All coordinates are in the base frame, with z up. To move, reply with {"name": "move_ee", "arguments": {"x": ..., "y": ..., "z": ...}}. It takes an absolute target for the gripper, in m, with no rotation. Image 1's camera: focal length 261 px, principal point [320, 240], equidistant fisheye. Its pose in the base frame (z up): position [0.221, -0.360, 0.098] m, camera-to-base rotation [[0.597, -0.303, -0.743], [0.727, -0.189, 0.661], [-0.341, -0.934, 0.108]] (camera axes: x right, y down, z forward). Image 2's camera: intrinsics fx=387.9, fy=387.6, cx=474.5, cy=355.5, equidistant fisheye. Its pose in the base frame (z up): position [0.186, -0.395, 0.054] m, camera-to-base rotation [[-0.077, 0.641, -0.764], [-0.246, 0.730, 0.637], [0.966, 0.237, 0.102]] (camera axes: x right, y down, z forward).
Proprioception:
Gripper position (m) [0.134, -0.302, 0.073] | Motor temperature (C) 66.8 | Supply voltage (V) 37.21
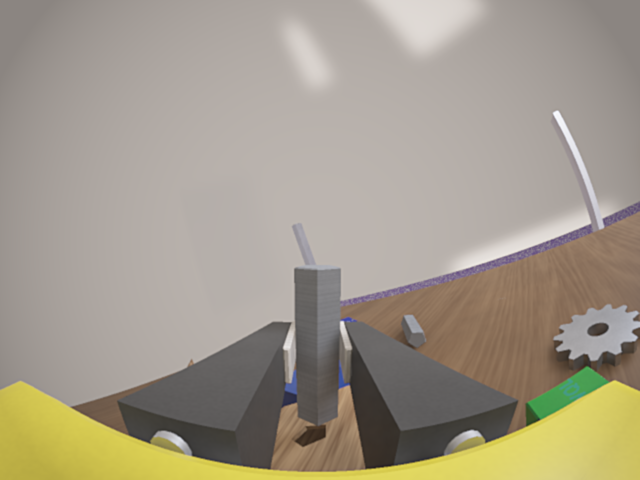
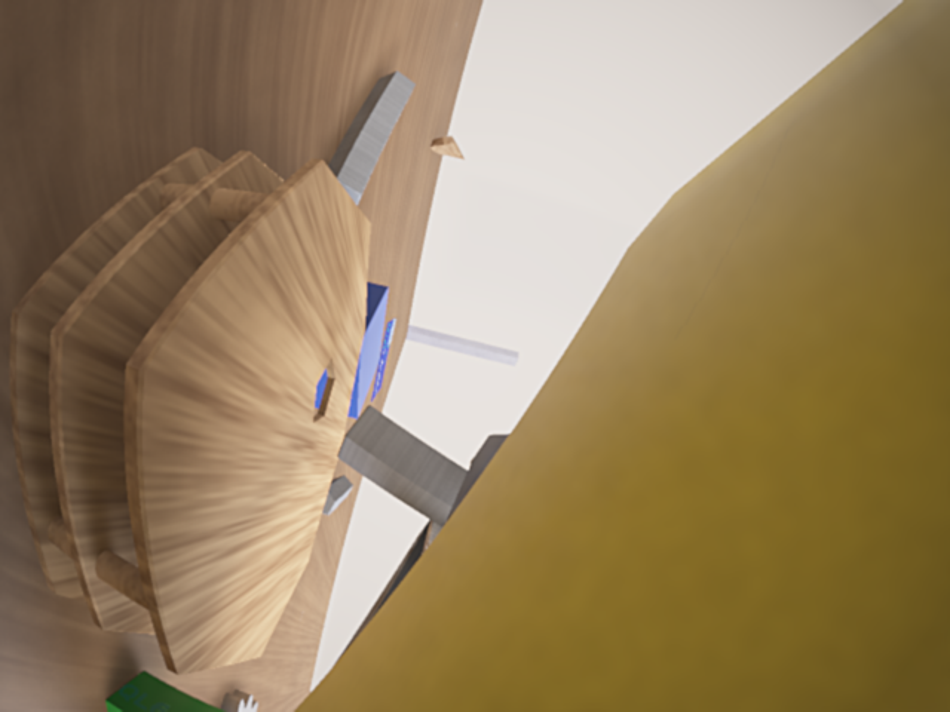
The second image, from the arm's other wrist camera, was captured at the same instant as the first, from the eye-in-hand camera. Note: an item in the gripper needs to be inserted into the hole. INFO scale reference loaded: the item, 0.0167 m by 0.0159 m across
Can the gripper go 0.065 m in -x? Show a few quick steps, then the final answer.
Now at [0.134, -0.302, 0.073]
Move by [-0.065, 0.000, 0.000]
x: 0.134 - 0.065 = 0.069
y: -0.302 + 0.000 = -0.302
z: 0.073 + 0.000 = 0.073
Final answer: {"name": "move_ee", "arguments": {"x": 0.069, "y": -0.302, "z": 0.073}}
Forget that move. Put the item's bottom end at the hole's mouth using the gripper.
{"name": "move_ee", "arguments": {"x": 0.129, "y": -0.307, "z": 0.063}}
